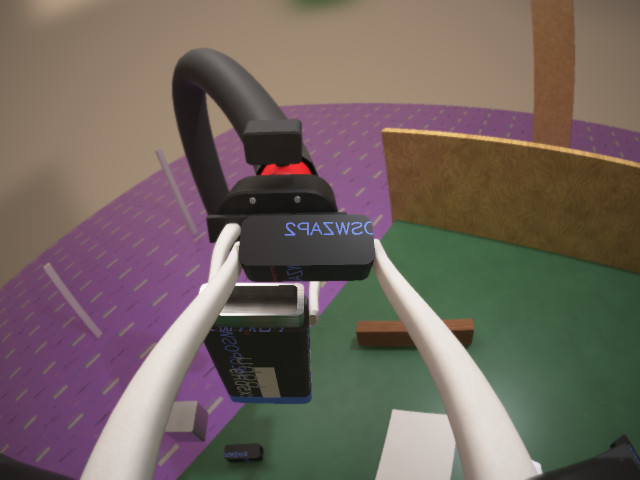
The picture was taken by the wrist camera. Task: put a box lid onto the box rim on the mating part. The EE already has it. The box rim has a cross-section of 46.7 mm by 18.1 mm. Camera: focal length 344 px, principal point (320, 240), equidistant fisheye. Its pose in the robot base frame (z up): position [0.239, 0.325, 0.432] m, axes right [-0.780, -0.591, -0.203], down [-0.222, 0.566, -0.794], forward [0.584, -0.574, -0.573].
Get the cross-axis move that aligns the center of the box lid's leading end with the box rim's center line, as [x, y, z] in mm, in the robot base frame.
[14.0, 22.2, 4.5]
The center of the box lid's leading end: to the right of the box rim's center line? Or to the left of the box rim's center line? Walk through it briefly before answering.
Leading end at (307, 257), box rim at (249, 299)
Gap along the axis ≈ 15.8 mm
Pushed straight on, it lands at (308, 283)
Its miss has a component of 60.4 px to the right
Scale that way ≈ 2.31 px/mm
Offset = 60.4 / 2.31 = 26.1 mm
Answer: right
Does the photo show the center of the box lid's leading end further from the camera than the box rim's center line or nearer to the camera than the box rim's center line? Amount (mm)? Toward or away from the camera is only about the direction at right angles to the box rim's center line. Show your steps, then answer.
Leading end at (307, 257), box rim at (249, 299)
Gap along the axis ≈ 15.8 mm
Pushed straight on, it lands at (308, 283)
Its miss has a component of 8.2 px further from the camera
Scale that way ≈ 1.71 px/mm
Offset = 8.2 / 1.71 = 4.8 mm
Answer: further, 4.8 mm
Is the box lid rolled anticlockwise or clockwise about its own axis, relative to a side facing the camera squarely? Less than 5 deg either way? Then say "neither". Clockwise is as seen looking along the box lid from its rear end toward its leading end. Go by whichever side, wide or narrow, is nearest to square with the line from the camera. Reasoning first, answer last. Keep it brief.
Across its leading end, its midline runs from (246, 258) to (368, 256)
Square to the camera, that would run from (246, 260) to (368, 254)
So it's rolled about 2° clockwise
Answer: neither
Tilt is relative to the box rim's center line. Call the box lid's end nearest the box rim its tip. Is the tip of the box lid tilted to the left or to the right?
The tip is tilted to the right.
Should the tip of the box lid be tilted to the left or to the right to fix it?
The tip should be tilted to the left.
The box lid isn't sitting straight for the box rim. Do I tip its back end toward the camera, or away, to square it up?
Away
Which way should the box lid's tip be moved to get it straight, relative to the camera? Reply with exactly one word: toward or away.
toward
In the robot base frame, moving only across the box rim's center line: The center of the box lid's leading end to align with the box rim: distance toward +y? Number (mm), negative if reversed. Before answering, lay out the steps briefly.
Move to the right ≈ -26.2 mm, along [-0.67, -0.72, -0.19]
Move further from the camera ≈ -4.8 mm, along [0.72, -0.69, 0.10]
y: -26.2 × -0.72 + -4.8 × -0.69 = 22.2 mm
Answer: 22.2
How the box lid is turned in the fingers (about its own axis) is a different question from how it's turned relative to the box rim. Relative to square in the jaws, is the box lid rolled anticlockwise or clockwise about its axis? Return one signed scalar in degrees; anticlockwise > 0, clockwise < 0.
0
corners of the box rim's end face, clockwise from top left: (201, 283), (304, 283), (303, 315), (193, 314)
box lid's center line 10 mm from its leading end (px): (306, 245)
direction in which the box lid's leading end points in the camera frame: [-0.01, 0.51, 0.86]
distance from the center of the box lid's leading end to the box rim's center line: 26.6 mm
